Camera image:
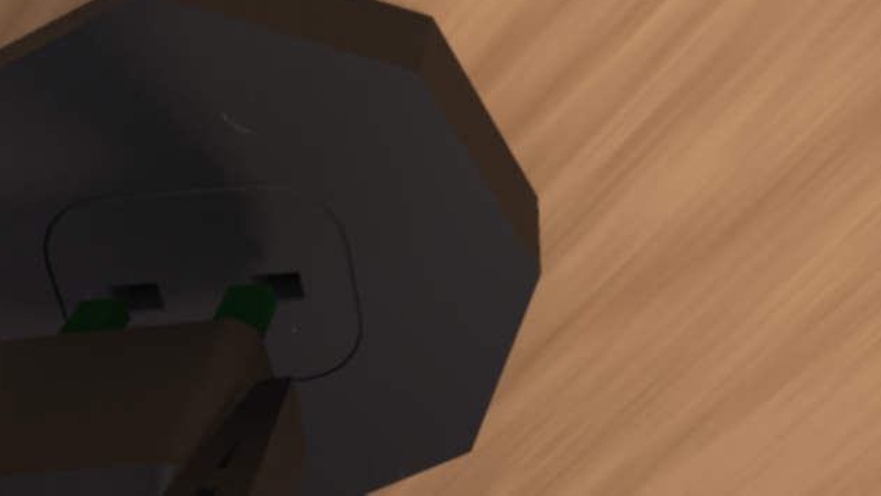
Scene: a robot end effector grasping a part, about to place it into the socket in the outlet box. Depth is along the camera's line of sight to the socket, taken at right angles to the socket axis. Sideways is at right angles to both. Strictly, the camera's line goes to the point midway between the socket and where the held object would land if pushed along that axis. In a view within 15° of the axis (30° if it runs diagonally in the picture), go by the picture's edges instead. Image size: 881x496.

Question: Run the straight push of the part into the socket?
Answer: Not yet. Tilt the part's tail end 2° nearer to the camera, pivoting on its tip. Roll it 3° clockwise, as seen from its tail end. Move the part 0.30 cm to the right and 0.38 cm further from the camera. Then guide it straight in.
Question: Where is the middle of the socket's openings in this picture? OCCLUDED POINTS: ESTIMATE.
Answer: (207, 293)
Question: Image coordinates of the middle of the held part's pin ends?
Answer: (180, 300)
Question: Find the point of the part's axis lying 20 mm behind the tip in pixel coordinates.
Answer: (126, 396)
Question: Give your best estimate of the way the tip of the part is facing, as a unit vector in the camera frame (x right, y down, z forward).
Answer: [0.00, -0.45, 0.89]
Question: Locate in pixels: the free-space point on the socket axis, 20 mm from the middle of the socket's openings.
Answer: (165, 378)
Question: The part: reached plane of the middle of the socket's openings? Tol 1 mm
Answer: no
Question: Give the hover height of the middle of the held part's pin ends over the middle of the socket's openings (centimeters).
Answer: 0.86 cm
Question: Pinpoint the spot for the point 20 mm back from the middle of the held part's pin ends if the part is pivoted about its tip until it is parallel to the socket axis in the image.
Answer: (131, 393)
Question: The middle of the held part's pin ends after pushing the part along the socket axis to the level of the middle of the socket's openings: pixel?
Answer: (197, 267)
